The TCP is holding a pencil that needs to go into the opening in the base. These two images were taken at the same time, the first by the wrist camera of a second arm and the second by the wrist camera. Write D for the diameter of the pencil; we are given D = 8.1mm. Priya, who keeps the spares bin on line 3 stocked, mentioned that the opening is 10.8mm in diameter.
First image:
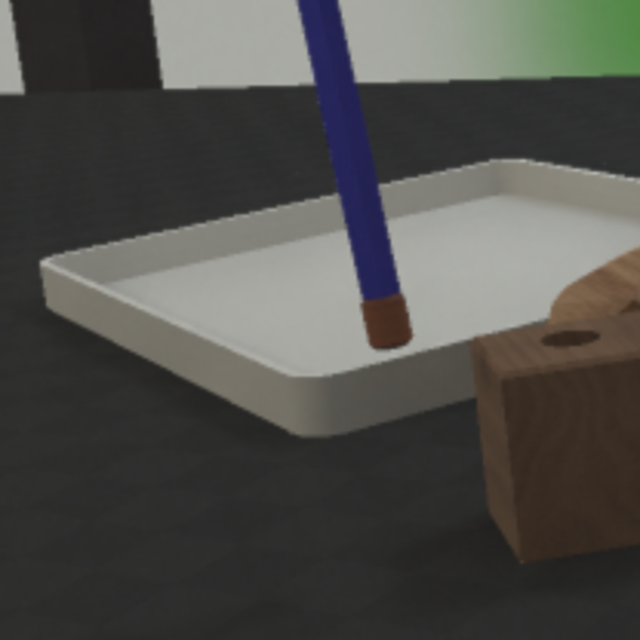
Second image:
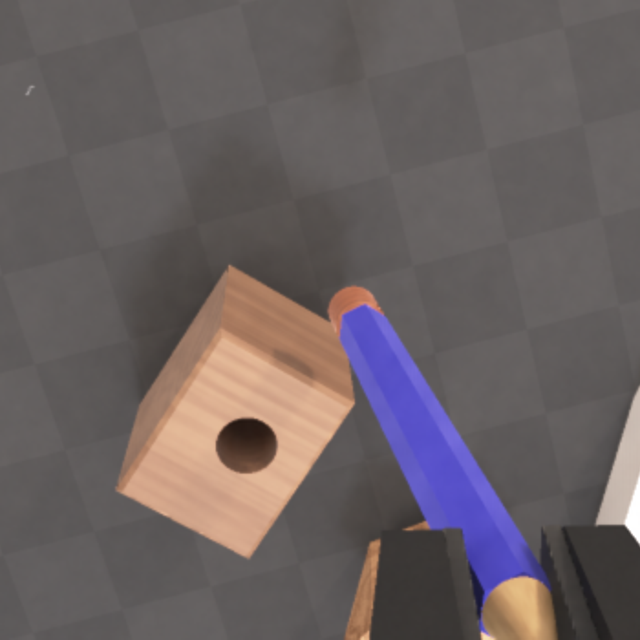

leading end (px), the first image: (392, 346)
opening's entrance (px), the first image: (570, 338)
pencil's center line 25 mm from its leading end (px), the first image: (362, 210)
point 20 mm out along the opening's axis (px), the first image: (558, 230)
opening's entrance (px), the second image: (246, 445)
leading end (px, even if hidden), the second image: (351, 307)
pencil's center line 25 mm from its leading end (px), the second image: (383, 365)
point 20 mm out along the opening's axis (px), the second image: (242, 506)
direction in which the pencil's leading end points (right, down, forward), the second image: [-0.20, -0.23, 0.95]
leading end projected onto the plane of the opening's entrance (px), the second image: (350, 300)
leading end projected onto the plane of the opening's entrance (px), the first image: (394, 363)

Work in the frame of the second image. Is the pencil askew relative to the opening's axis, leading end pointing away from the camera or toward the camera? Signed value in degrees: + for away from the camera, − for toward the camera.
0.8

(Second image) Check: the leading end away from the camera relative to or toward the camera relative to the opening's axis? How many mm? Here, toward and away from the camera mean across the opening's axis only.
toward, 26 mm

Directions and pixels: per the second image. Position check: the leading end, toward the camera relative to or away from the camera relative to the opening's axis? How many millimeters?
toward, 26 mm

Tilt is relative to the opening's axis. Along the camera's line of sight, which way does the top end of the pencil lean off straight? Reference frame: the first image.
Away from the camera
